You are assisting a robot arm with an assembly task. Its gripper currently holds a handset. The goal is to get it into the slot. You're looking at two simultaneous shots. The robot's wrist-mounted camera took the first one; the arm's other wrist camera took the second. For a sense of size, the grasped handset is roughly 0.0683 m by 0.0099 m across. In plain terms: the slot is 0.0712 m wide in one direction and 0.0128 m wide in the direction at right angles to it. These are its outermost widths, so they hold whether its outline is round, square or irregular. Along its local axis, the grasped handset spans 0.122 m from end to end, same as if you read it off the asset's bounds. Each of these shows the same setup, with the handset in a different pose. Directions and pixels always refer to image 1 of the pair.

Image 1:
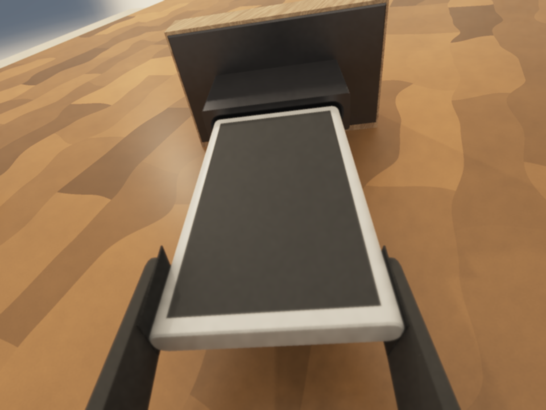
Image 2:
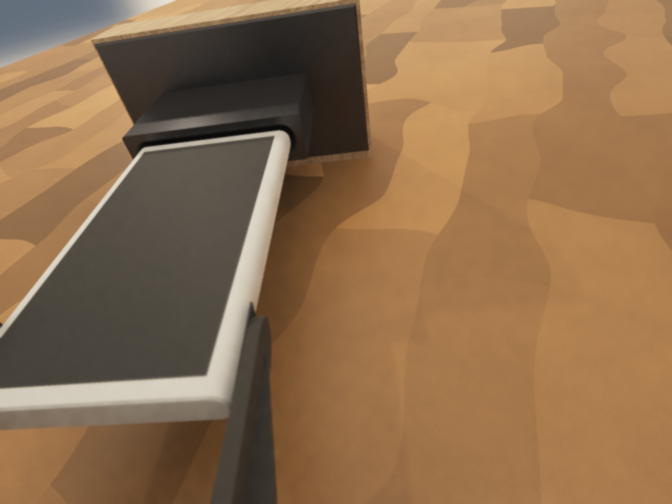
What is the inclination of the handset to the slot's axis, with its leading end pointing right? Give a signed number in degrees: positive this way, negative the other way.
0
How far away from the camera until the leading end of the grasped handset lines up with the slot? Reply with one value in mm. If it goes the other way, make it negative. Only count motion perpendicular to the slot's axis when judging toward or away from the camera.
0
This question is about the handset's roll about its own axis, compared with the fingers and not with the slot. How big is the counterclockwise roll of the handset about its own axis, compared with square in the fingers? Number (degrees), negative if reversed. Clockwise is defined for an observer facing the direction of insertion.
+8
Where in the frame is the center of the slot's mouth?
(276, 120)
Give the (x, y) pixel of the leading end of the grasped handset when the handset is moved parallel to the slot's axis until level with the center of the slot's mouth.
(275, 120)
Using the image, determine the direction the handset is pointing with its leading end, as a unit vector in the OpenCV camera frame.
[0.01, -0.67, 0.74]

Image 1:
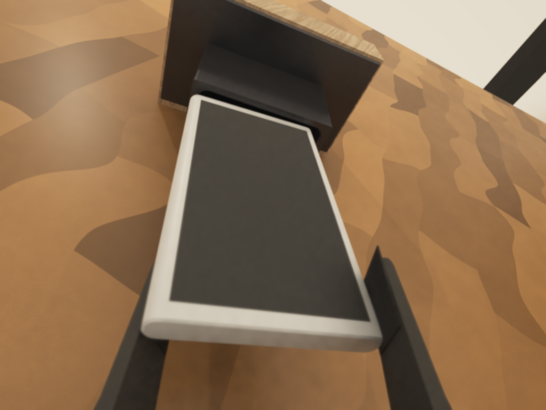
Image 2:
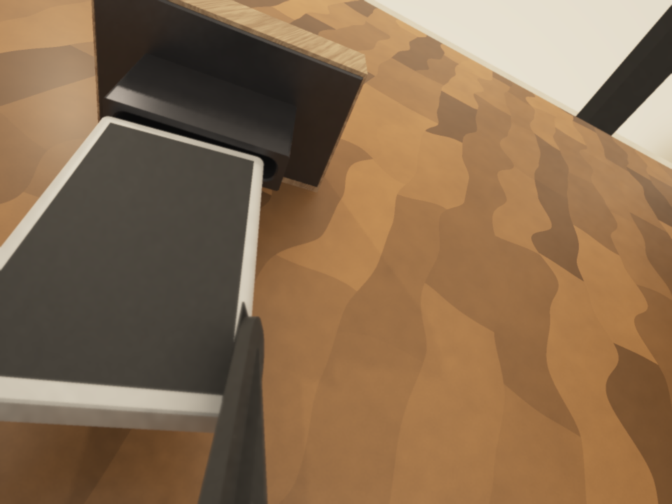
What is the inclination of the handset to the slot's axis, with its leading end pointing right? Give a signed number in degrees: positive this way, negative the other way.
-5
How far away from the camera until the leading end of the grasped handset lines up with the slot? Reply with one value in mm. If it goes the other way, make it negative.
+2
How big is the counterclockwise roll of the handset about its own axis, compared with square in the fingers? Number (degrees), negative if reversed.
-21
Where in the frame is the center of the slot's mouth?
(260, 121)
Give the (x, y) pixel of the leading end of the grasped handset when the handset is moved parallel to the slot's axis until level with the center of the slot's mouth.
(253, 117)
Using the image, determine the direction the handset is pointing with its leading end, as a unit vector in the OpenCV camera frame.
[-0.09, -0.68, 0.73]

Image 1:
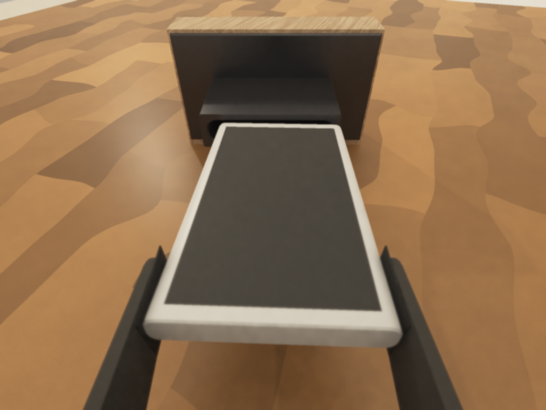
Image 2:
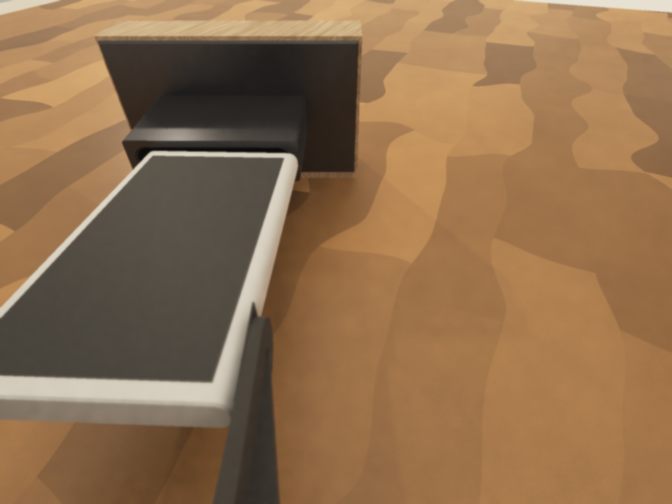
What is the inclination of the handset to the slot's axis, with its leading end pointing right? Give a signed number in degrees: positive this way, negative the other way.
+1
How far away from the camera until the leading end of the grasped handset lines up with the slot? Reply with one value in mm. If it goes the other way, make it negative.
+2
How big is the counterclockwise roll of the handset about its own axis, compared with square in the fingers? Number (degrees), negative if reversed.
0
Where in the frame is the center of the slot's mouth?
(270, 131)
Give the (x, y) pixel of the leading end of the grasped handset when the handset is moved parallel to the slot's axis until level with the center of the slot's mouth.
(279, 128)
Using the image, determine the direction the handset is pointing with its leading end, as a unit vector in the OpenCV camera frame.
[0.04, -0.62, 0.78]
